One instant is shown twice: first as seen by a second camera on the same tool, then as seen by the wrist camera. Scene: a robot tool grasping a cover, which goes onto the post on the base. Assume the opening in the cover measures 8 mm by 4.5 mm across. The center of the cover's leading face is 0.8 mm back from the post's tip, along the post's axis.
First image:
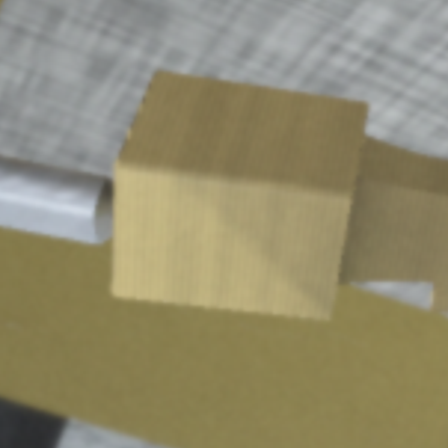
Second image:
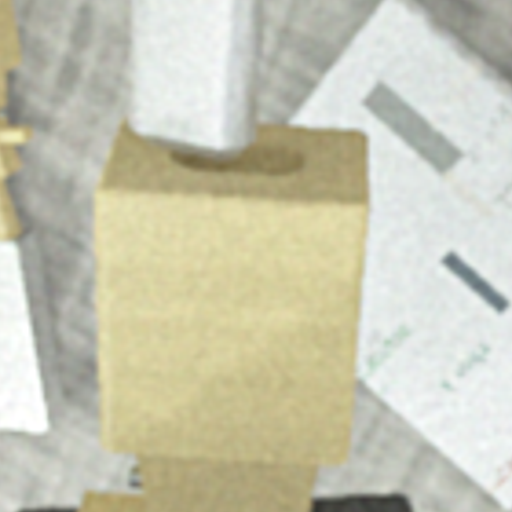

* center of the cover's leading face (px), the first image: (133, 182)
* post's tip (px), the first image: (117, 213)
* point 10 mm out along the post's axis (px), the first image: (242, 237)
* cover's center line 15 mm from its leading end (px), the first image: (322, 206)
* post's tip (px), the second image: (191, 146)
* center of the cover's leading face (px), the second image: (238, 157)
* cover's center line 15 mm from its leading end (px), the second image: (232, 376)
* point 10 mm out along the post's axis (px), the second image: (182, 304)
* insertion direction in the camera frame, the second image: [0.08, -0.87, -0.48]
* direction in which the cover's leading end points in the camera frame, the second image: [0.05, -0.84, -0.54]
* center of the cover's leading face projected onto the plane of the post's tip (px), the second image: (239, 145)
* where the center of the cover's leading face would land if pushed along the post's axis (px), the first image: (123, 180)
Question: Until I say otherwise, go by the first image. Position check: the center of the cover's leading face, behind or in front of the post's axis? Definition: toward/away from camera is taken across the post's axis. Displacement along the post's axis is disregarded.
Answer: in front
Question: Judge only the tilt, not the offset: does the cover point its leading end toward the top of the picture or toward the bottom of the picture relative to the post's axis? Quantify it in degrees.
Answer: down, 4 degrees
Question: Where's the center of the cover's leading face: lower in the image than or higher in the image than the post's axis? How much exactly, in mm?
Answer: higher, 2.7 mm
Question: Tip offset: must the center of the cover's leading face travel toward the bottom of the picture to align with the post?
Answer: yes
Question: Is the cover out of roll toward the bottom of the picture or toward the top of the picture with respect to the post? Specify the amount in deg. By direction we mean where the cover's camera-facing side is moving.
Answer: up, 19 degrees
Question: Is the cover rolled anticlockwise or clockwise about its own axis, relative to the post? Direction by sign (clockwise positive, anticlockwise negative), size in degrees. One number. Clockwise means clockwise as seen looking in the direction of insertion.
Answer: 19
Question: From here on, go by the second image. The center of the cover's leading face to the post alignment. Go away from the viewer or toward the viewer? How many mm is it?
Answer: toward, 1.0 mm
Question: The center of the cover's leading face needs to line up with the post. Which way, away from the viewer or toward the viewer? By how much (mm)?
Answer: toward, 1.0 mm
